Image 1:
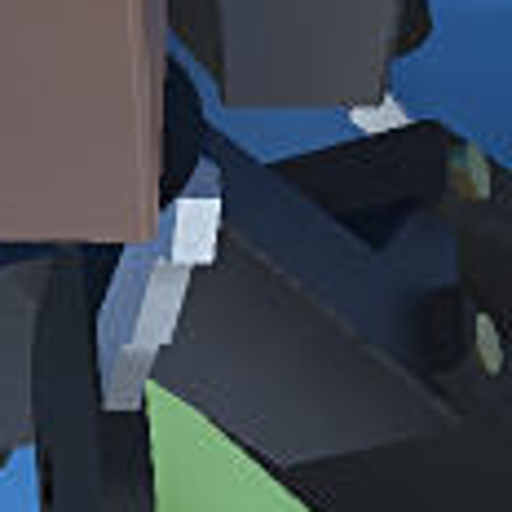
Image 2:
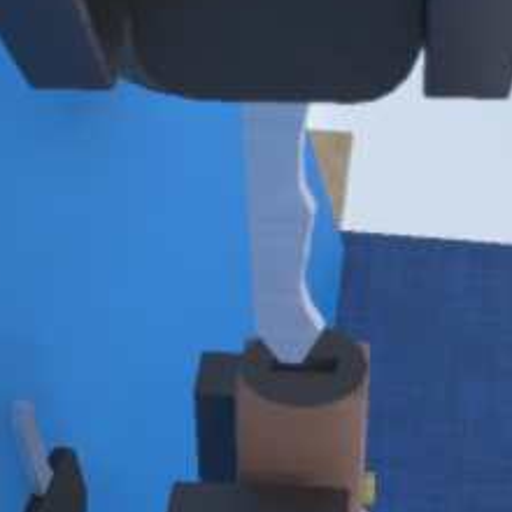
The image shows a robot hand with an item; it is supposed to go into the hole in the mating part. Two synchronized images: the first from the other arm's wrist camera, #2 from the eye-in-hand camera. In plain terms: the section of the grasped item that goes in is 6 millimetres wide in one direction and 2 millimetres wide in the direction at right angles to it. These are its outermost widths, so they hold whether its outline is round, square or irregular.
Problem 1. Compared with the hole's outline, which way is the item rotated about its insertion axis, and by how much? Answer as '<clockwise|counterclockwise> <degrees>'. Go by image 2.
clockwise 8
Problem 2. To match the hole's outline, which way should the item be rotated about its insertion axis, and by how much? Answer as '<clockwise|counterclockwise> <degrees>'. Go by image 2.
counterclockwise 8
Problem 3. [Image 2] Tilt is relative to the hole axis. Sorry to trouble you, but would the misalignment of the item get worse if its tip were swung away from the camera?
No
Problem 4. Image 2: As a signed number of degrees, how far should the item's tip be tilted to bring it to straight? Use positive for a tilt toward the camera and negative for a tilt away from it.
-12°
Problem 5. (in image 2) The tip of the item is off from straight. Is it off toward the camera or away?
toward
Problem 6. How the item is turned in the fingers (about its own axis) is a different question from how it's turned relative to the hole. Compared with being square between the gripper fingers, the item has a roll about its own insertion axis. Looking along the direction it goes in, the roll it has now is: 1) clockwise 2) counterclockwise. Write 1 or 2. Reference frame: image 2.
1
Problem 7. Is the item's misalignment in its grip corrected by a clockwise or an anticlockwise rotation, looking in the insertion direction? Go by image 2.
Anticlockwise
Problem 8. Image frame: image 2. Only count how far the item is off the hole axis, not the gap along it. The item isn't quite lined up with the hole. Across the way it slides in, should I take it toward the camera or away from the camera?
away
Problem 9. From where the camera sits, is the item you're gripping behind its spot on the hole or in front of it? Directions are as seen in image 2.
In front
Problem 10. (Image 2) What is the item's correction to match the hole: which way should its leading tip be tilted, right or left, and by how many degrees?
Left, 3 degrees
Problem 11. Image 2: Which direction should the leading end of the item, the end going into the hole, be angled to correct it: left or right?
left
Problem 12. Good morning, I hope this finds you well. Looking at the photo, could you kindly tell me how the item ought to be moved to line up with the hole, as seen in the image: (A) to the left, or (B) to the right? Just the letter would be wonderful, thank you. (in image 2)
B
